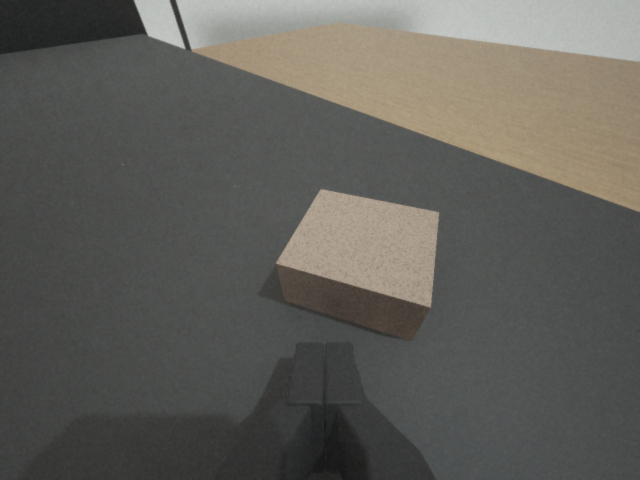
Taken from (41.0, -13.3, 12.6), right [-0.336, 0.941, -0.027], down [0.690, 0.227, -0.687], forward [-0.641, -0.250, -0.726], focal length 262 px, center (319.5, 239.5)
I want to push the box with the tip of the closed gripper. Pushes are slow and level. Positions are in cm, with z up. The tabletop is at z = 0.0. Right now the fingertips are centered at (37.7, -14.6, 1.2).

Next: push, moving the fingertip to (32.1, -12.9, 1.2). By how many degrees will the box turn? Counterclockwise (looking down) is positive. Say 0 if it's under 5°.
30

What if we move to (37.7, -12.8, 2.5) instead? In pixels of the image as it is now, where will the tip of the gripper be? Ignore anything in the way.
(372, 375)
